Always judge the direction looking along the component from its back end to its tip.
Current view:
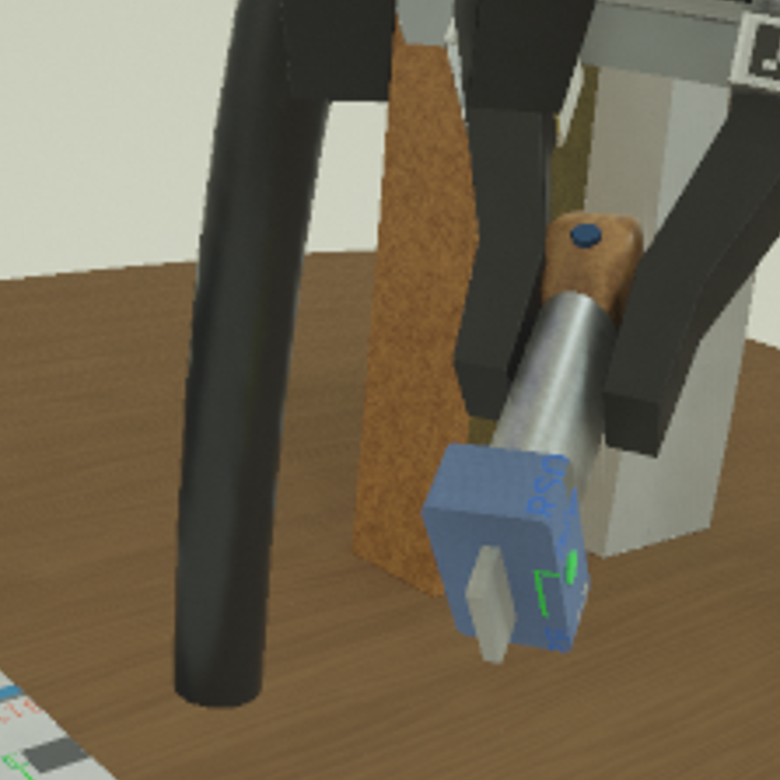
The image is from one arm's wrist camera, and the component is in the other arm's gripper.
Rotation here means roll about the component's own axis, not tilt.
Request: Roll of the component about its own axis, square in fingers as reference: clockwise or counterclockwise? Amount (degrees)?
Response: Clockwise, 8 deg
